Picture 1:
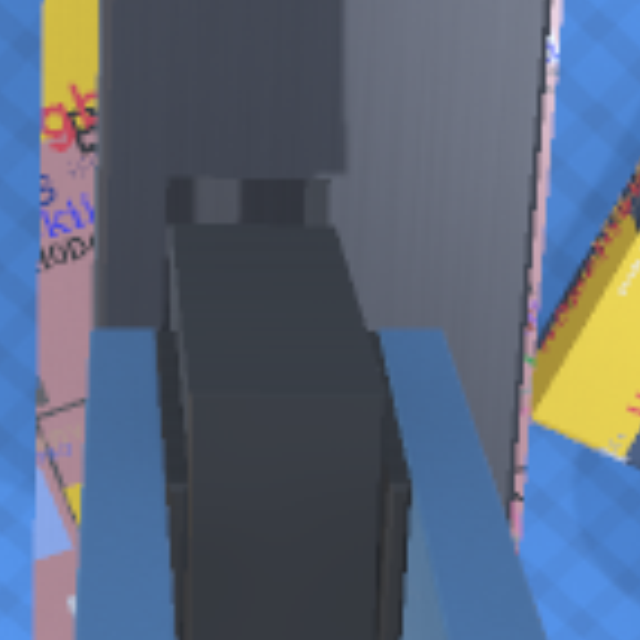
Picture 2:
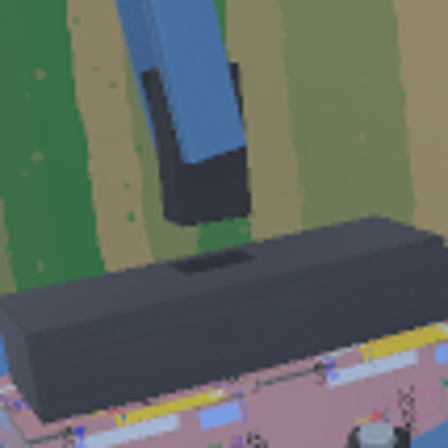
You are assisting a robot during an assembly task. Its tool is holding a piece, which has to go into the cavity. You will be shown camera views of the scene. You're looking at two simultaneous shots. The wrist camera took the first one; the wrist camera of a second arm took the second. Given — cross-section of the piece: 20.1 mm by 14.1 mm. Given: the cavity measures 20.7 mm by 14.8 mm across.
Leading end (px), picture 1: (250, 333)
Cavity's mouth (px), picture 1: (244, 285)
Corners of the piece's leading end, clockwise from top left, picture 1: (170, 223), (334, 224), (328, 441), (168, 440)
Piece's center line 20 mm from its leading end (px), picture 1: (265, 418)
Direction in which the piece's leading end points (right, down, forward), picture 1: [0.01, -0.26, 0.96]
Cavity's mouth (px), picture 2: (213, 261)
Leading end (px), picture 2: (207, 217)
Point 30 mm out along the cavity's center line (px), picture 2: (198, 151)
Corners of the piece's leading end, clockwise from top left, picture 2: (164, 219), (232, 208), (252, 215), (181, 227)
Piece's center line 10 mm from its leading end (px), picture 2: (204, 180)
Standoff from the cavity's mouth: 12.0 mm
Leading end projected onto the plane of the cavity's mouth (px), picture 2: (214, 261)
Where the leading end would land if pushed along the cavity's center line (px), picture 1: (241, 283)
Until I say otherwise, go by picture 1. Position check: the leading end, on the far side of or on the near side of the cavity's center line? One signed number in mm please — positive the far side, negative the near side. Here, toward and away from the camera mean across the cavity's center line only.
-0.2
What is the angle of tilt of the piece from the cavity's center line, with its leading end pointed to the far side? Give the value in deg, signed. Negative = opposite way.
2
